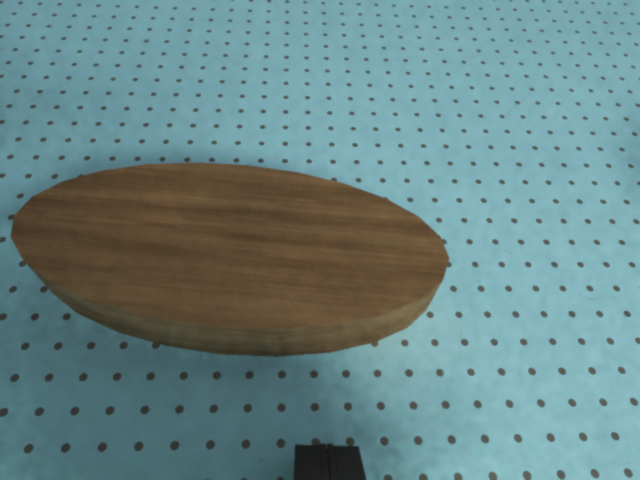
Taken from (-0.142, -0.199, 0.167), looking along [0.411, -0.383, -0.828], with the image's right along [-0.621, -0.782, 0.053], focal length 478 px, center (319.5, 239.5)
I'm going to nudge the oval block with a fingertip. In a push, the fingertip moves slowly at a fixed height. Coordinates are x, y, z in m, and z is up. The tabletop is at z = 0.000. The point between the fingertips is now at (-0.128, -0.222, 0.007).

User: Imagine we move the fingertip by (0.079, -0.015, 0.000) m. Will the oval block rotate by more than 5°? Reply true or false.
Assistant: false
